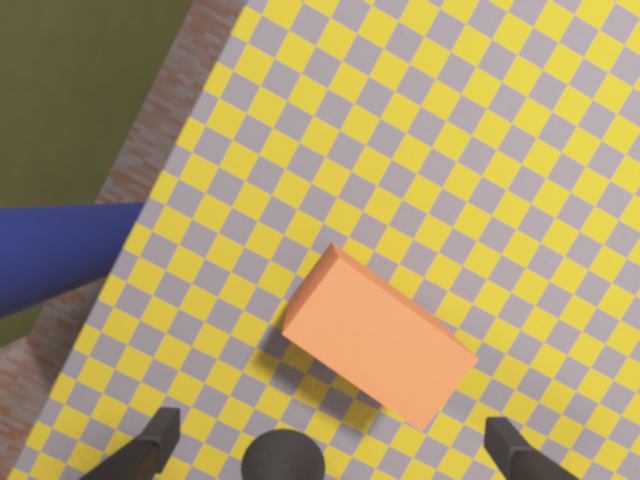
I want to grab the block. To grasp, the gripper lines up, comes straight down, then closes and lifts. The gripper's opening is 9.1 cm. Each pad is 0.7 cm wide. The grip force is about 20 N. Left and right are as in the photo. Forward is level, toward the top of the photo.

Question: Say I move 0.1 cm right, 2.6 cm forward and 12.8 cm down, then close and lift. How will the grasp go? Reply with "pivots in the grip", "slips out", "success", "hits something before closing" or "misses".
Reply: slips out
